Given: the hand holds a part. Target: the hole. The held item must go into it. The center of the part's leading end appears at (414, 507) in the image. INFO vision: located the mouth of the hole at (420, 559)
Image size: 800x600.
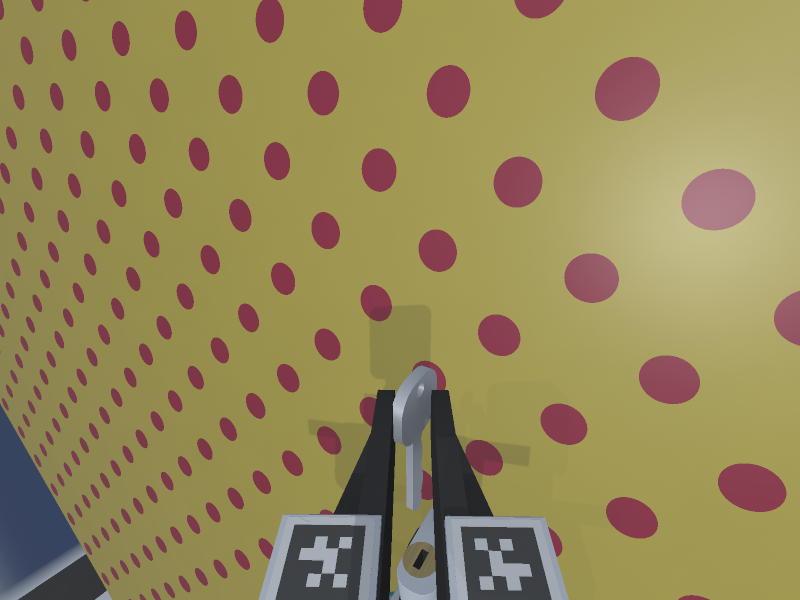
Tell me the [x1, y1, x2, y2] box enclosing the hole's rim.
[412, 548, 429, 570]
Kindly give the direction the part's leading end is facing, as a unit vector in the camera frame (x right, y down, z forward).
[0.01, 0.89, 0.46]
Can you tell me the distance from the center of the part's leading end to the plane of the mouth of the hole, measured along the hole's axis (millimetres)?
25.8
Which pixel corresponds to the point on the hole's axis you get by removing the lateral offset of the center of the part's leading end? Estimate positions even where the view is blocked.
(414, 507)
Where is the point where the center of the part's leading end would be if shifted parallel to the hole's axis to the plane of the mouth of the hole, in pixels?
(420, 559)
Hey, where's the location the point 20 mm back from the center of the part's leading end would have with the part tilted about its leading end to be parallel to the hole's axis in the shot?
(409, 460)
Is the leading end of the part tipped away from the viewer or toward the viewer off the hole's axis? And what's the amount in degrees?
0°
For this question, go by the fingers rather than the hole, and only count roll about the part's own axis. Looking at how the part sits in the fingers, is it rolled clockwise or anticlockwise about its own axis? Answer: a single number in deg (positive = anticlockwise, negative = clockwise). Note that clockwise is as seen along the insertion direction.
-29
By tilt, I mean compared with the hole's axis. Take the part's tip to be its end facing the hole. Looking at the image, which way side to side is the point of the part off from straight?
Left
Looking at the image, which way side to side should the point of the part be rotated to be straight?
Right
